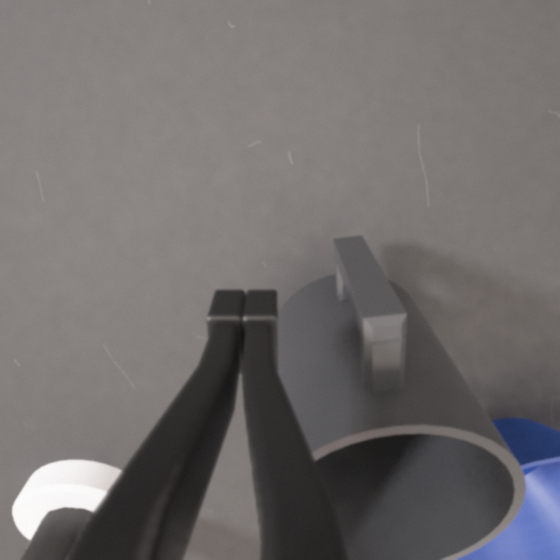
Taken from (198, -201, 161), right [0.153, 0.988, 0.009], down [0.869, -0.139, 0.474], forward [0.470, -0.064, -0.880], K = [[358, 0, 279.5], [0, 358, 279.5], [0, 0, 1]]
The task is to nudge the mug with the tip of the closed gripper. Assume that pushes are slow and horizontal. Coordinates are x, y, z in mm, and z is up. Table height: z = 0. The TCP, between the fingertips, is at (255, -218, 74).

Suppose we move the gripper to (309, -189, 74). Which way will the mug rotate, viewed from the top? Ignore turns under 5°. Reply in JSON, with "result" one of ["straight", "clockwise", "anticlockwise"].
{"result": "straight"}
